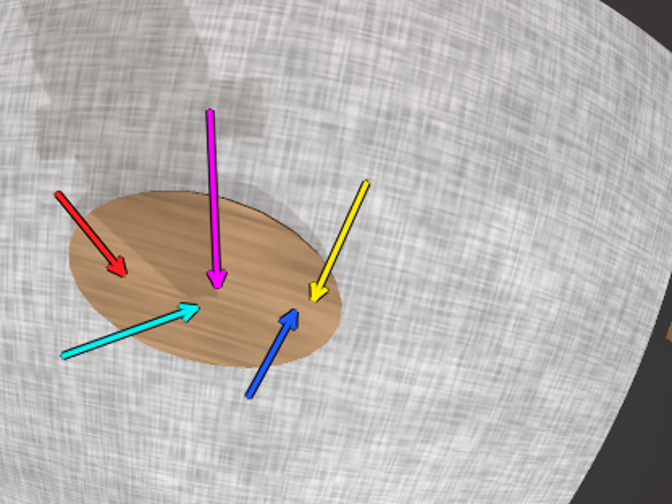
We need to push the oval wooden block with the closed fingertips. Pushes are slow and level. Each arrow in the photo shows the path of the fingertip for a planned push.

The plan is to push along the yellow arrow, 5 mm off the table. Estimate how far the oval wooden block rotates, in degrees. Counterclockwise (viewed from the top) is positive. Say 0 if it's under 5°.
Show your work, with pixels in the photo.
The push goes from (366, 183) to (314, 298).
In the photo, it goes mostly down.
The center of mass is at (201, 278).
The push's line passes right of the center of mass.
Pushing down, right of the center of mass, turns it clockwise.
Answer: -20
